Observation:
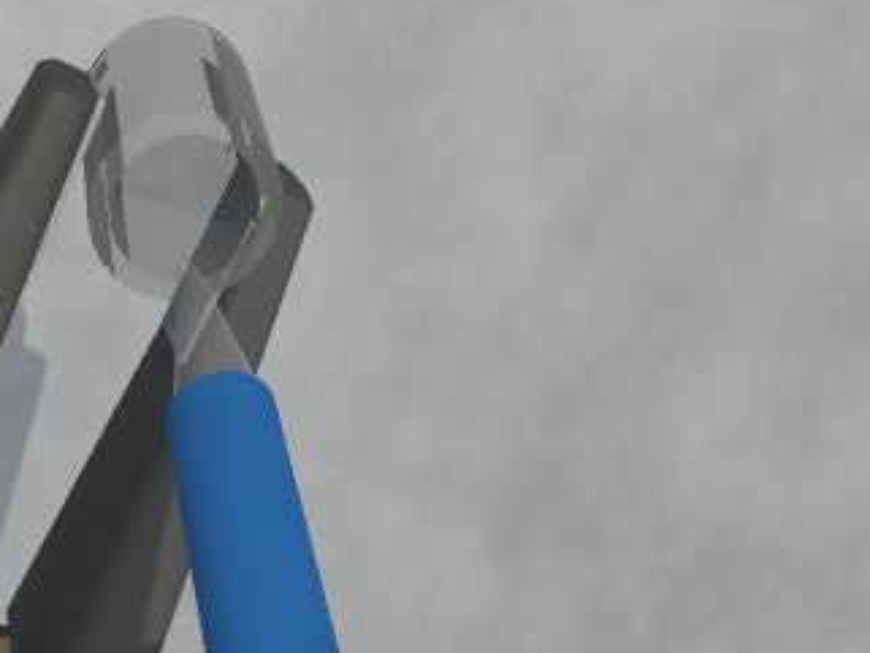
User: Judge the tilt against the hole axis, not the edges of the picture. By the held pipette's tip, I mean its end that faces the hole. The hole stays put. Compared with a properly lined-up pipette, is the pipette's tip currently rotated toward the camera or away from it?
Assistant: The tip is rotated 8° toward the camera.

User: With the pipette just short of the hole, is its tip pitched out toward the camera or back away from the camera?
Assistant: Out toward the camera

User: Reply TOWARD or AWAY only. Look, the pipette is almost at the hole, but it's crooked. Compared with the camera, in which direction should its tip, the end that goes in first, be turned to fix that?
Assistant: AWAY

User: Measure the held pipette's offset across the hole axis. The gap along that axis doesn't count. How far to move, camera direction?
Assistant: 6.7 mm toward the camera.

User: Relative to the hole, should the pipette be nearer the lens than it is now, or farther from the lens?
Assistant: Nearer

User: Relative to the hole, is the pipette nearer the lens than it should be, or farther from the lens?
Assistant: Farther
